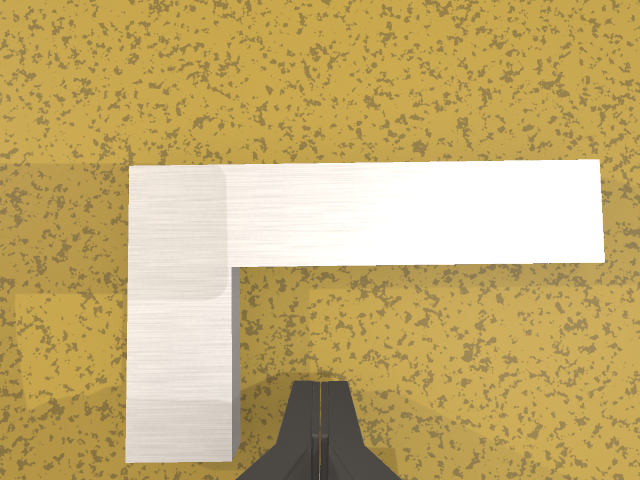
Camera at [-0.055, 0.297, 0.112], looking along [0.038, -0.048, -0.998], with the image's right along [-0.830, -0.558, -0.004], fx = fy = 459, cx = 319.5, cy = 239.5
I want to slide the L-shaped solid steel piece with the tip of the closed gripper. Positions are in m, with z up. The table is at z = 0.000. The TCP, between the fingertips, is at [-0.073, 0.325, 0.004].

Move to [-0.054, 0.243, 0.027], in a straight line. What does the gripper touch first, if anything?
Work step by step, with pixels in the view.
Path of the gripper's tip: [320, 415] to [475, 30]
Height above the table: 0.004 m to 0.027 m
Nothing is in the way.
Answer: Nothing
